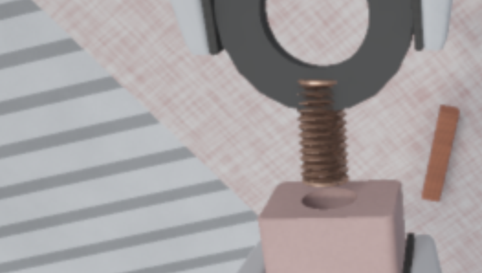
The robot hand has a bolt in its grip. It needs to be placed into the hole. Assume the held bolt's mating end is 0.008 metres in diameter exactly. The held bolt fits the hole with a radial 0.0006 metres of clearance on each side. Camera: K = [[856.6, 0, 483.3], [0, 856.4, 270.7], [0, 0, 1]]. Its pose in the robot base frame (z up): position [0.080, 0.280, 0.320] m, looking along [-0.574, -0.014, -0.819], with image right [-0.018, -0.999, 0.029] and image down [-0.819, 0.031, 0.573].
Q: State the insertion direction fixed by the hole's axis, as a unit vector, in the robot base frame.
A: [-0.99, 0.00, 0.13]
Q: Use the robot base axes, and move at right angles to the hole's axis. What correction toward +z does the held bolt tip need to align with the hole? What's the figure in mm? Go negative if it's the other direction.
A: 0.0
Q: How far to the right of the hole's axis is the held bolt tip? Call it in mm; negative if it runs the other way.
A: -0.4
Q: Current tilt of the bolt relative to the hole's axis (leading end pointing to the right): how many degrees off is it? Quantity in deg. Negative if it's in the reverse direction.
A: -3
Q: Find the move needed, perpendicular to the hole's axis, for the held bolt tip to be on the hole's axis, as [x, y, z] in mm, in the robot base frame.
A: [0.0, -0.4, 0.0]
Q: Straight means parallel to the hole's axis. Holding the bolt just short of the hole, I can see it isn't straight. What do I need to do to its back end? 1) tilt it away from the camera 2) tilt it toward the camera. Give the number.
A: 2
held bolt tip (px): [325, 181]
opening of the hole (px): [329, 198]
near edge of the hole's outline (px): [330, 209]
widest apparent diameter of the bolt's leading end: 48 px
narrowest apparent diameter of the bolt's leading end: 12 px
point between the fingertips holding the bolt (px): [319, 49]
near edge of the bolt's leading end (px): [326, 187]
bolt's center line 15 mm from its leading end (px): [320, 88]
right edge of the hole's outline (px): [357, 195]
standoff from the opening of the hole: 3.0 mm
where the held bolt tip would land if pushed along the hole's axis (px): [327, 198]
